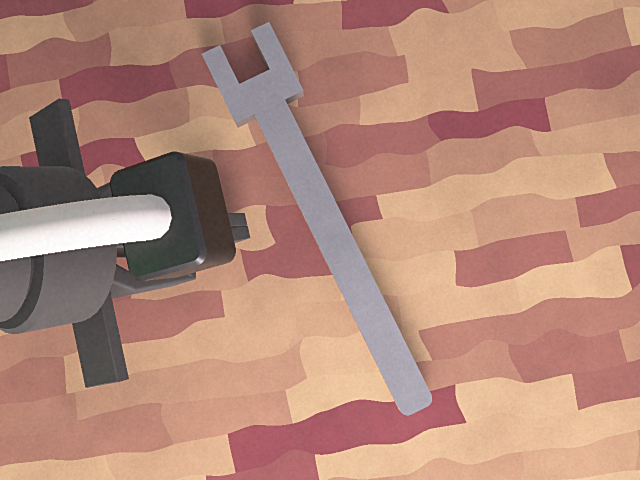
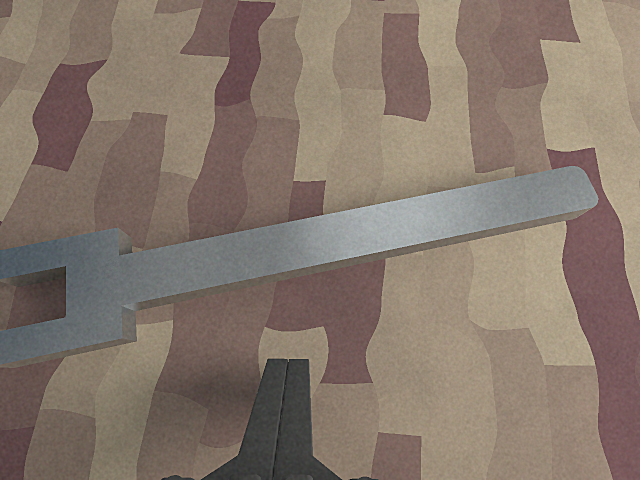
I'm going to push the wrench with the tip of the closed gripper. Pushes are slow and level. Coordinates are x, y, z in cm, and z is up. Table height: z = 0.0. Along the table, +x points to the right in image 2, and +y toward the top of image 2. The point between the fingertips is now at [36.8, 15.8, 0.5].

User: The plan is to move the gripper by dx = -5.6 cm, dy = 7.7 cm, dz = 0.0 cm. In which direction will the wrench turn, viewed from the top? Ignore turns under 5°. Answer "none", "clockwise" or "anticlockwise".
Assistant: clockwise

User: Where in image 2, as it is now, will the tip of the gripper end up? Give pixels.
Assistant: [155, 176]

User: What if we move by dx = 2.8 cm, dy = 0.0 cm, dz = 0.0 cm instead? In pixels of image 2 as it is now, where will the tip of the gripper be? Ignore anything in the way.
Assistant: [372, 378]

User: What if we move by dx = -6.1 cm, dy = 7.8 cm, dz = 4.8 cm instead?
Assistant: [73, 91]

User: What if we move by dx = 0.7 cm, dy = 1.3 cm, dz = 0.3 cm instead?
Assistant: [309, 338]
